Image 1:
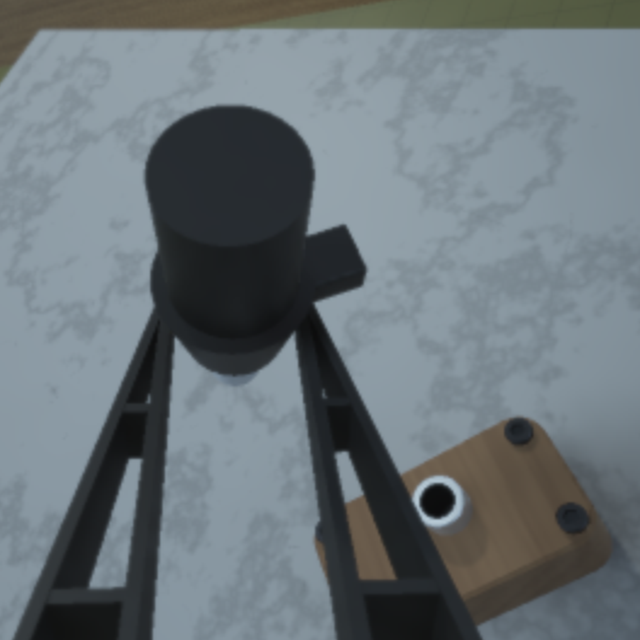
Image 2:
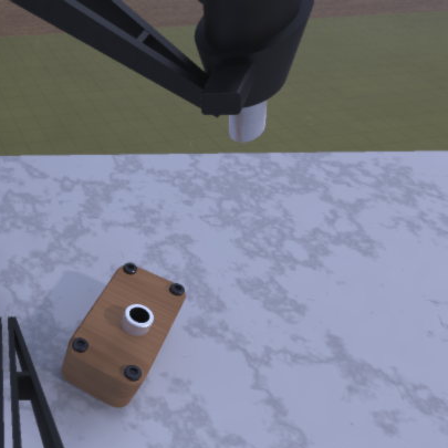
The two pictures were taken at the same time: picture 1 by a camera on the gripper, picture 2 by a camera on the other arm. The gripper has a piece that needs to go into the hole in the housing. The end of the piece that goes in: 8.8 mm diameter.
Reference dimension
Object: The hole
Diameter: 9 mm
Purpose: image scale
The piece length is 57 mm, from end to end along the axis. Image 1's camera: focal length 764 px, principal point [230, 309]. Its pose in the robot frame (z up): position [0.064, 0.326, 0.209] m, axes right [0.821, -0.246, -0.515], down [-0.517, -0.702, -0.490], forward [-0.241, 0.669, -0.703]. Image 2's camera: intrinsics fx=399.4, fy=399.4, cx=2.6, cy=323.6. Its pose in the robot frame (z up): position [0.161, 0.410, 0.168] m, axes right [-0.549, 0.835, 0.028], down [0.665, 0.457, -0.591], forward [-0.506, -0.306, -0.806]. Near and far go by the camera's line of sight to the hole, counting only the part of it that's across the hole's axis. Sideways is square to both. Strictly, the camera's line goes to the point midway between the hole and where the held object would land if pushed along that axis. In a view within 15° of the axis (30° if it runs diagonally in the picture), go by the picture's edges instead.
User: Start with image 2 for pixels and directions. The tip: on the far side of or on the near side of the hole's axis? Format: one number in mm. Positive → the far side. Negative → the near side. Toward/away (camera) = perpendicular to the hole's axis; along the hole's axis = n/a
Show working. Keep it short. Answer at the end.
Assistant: Image 2: tip at [246, 130], hole at [139, 314]
Image 1: tip at [235, 362], hole at [437, 500]
Let g be the gap along the axis, d the offset away from image 2's camera, and s the offset to the right in image 2
s ≈ 3.6 mm
In image 2 it looks 60.2 mm out along the axis: 0.67 g + 0.74 d - 0.01 s = 60.2
In image 1 it looks 7.0 mm across the axis (down is positive): 0.95 d - 0.3 s = 7.0
Solving: g = 80.5 mm, d = 8.5 mm
=> +8.5

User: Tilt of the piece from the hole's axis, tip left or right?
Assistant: Right

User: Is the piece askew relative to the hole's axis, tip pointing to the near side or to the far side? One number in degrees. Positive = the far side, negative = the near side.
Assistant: +26
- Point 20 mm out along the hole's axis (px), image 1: [408, 472]
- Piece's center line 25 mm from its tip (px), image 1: [233, 301]
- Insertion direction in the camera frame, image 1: [0.52, 0.49, 0.70]
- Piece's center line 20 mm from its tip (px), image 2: [248, 68]
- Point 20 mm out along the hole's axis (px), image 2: [154, 284]
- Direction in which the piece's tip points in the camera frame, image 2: [0.47, 0.36, 0.81]
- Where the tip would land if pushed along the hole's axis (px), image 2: [153, 305]
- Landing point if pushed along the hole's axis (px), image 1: [400, 504]
